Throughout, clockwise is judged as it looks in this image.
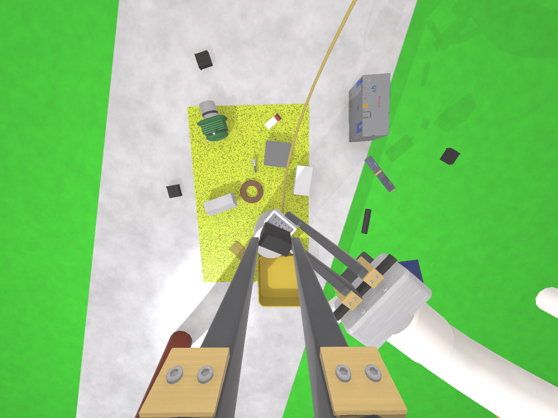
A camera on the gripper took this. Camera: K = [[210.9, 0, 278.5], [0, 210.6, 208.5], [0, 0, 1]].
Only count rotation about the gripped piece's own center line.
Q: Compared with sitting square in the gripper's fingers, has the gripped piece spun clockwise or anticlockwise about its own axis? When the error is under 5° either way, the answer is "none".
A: Clockwise
